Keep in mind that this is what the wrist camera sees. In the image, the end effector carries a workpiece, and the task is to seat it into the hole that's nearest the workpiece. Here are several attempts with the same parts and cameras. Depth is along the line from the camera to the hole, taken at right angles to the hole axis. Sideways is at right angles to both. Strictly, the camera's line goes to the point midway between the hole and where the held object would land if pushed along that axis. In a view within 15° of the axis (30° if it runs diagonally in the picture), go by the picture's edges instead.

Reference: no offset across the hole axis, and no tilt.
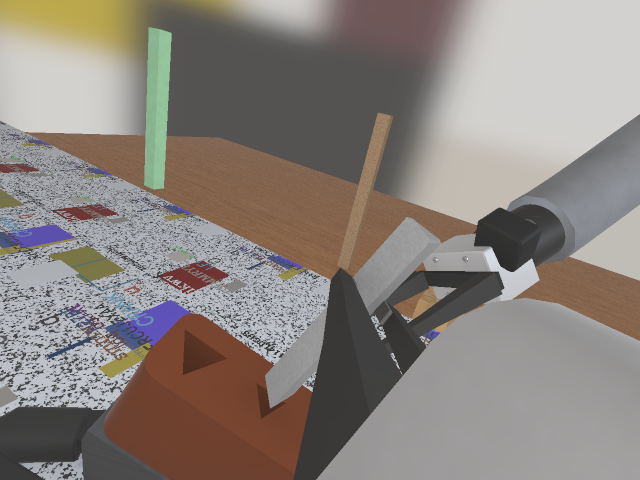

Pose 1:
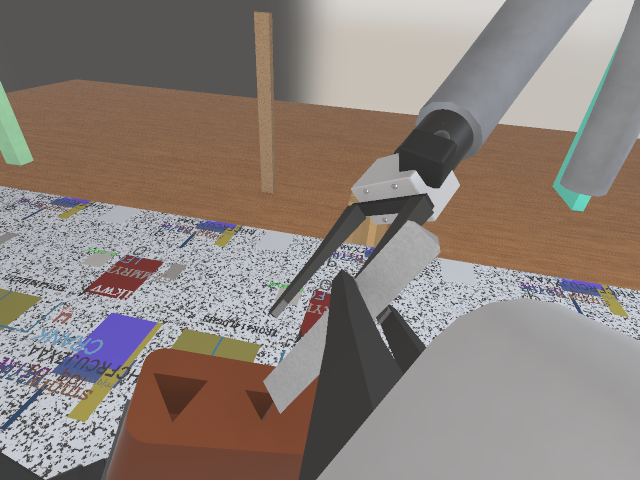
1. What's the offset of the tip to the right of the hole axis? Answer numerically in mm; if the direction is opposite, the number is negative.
4.5

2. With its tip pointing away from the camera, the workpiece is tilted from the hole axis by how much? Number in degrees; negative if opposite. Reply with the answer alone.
-6

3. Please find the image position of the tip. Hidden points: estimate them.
[277, 395]

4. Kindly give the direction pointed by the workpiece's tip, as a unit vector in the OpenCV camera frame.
[-0.58, 0.73, 0.37]

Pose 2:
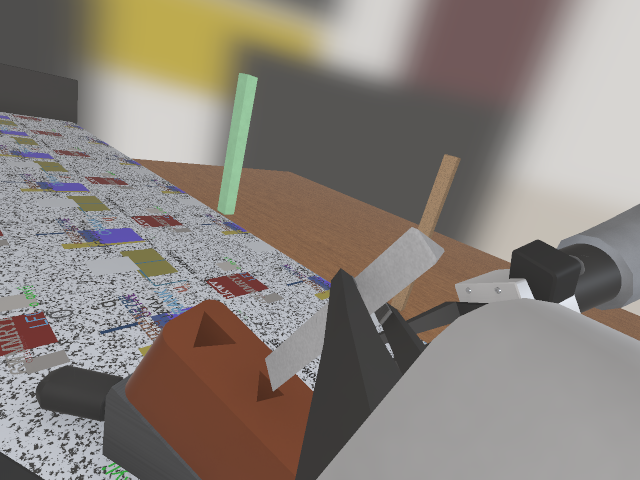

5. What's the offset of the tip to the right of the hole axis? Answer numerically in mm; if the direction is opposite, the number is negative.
-1.6

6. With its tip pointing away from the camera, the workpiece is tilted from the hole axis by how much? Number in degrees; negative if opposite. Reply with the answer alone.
6

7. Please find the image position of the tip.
[275, 374]

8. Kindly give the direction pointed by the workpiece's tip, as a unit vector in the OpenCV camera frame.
[-0.59, 0.63, 0.50]

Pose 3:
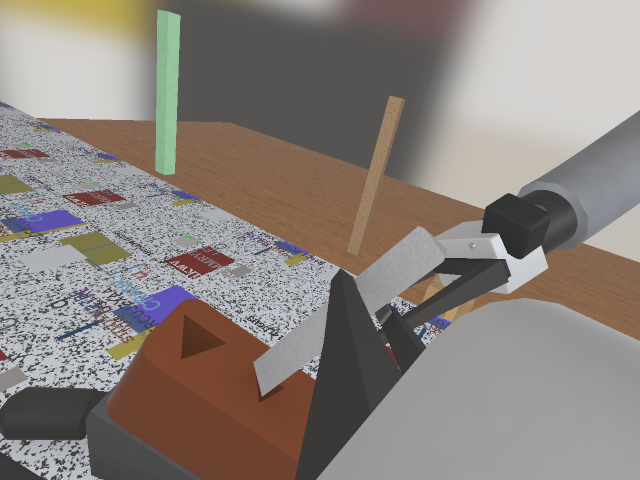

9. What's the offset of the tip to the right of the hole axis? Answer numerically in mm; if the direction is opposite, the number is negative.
-2.8

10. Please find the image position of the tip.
[264, 379]

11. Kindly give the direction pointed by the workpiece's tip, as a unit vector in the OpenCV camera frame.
[-0.67, 0.63, 0.40]

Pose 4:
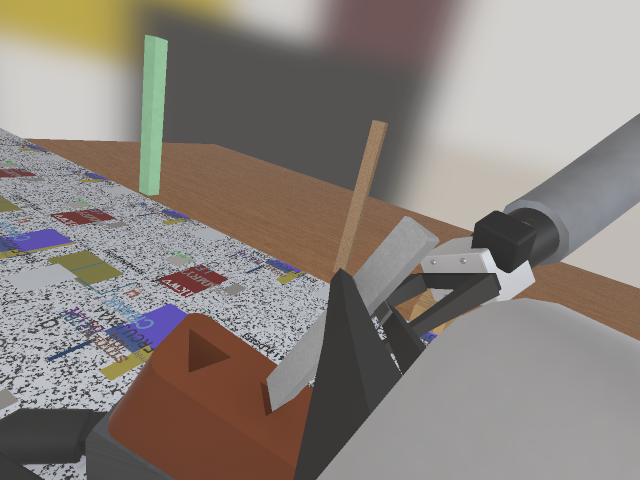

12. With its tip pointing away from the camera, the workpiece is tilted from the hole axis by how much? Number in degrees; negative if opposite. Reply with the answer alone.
1

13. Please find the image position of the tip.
[276, 396]

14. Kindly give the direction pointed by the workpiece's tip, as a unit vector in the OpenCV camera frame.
[-0.57, 0.74, 0.36]

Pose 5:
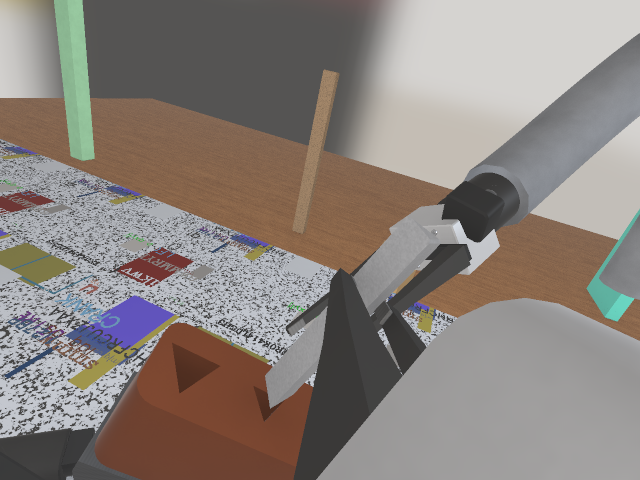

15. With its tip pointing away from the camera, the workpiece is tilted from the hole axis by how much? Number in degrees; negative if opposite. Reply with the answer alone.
0

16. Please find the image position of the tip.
[274, 393]

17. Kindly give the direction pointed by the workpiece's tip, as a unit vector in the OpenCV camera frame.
[-0.58, 0.73, 0.37]

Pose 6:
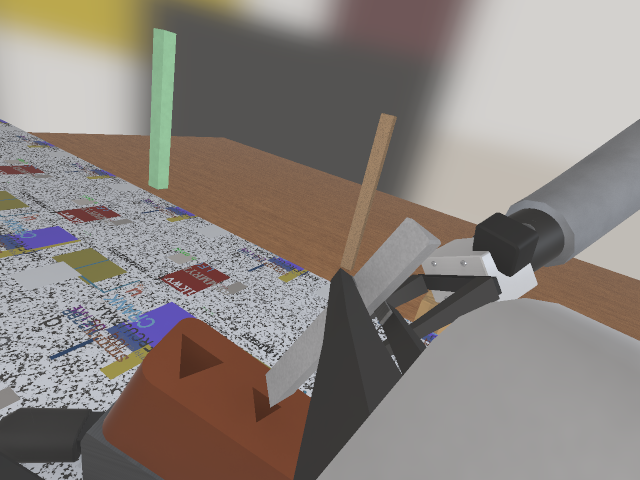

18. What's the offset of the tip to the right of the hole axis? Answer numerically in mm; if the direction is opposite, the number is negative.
0.0

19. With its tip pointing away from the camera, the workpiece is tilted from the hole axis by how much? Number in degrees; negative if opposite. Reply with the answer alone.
0

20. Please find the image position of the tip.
[275, 392]

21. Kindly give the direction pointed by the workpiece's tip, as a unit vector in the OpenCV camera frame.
[-0.58, 0.72, 0.38]

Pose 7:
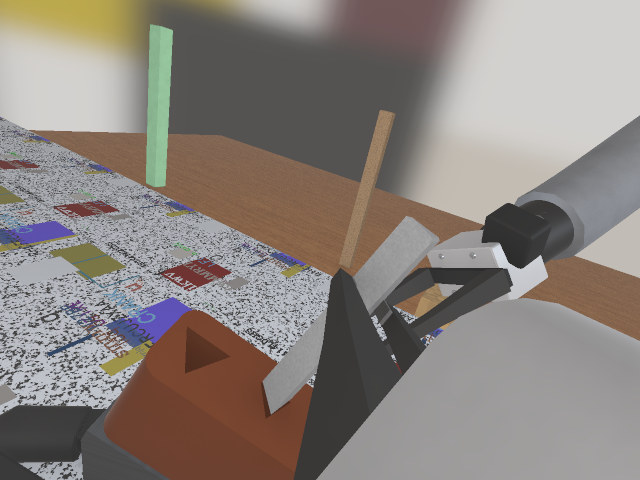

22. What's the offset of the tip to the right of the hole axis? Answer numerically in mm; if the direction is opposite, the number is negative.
0.0

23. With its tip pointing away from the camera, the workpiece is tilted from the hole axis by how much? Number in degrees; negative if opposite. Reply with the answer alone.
-3

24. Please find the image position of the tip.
[274, 398]

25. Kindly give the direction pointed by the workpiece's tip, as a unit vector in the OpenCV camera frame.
[-0.59, 0.74, 0.33]
